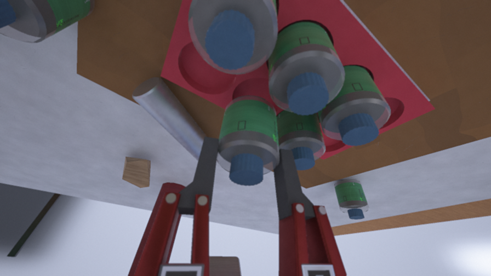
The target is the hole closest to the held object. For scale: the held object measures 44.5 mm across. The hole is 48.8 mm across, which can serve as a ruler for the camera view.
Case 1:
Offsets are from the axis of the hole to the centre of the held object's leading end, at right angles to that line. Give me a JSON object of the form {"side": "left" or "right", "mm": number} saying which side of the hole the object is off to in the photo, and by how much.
{"side": "left", "mm": 5.6}

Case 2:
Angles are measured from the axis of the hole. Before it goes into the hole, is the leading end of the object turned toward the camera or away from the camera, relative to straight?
away

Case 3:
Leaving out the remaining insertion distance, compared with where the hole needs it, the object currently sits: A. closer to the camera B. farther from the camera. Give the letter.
A

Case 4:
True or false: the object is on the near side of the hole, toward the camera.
True

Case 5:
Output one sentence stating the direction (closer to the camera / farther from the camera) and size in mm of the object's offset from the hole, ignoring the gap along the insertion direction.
The object is 1.9 mm closer to the camera.
